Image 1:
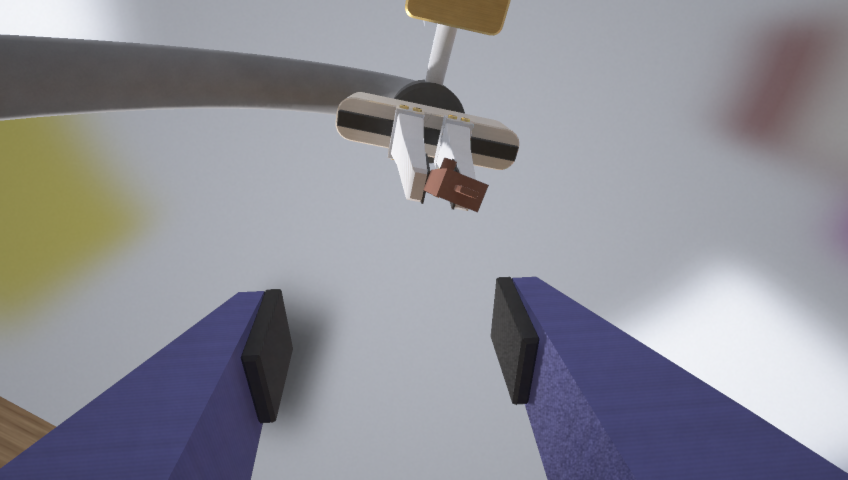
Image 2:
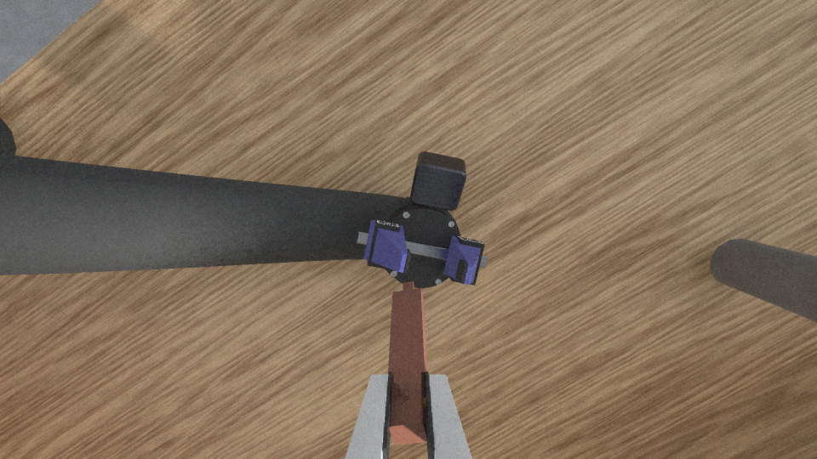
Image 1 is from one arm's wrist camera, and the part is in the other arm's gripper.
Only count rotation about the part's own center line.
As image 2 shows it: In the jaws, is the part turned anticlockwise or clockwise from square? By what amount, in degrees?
Anticlockwise, 10°
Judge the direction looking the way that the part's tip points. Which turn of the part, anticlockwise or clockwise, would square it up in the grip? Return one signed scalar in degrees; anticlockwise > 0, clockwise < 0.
-10
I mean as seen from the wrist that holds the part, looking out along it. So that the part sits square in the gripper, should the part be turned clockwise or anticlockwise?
Clockwise
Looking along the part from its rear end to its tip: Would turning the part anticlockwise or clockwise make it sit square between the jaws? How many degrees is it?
Clockwise, 10°
